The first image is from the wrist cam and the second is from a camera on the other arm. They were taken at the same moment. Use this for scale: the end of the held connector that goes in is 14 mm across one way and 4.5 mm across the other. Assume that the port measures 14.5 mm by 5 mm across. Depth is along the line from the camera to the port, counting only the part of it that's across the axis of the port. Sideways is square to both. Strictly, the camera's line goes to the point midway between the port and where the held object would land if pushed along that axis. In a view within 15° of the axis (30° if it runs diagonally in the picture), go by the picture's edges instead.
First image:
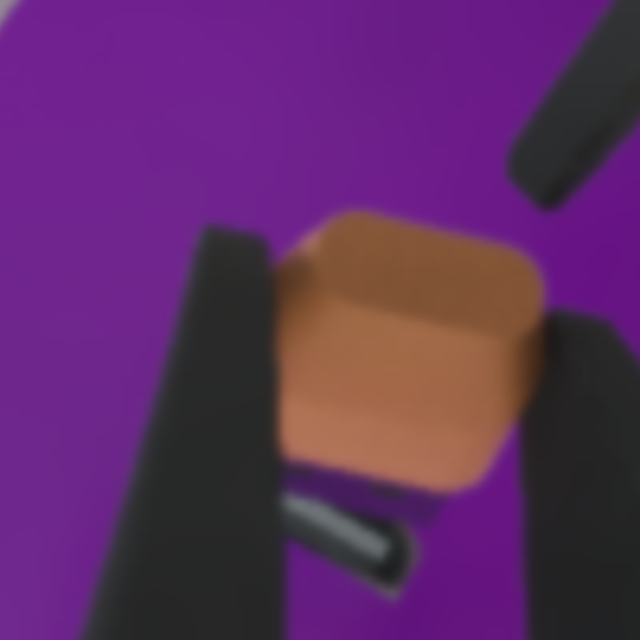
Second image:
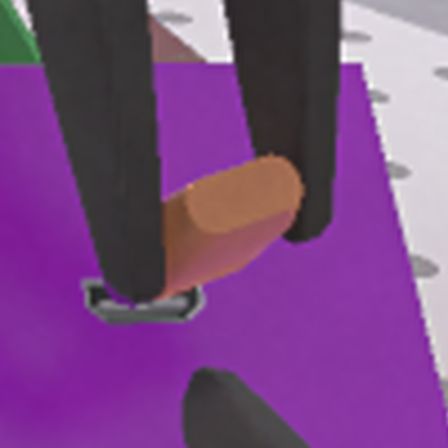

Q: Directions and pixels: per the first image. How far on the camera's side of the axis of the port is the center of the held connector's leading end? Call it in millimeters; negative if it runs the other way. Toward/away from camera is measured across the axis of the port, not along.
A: 0.0

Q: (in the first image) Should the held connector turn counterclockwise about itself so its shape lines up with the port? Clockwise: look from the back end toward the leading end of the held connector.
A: no

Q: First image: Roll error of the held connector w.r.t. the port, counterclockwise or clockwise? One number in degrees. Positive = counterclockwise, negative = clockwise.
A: 18

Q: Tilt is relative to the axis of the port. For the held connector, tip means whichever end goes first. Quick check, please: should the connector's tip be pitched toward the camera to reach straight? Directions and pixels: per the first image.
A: No
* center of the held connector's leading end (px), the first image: (333,477)
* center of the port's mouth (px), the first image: (317,507)
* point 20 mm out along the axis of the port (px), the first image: (374,402)
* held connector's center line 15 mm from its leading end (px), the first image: (381,376)
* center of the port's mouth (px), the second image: (145,300)
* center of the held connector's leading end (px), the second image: (159,280)
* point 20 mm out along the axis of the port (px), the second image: (193,232)
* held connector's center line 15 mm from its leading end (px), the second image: (201,237)
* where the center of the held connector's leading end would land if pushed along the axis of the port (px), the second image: (145,300)
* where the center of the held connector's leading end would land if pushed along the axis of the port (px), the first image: (317,507)
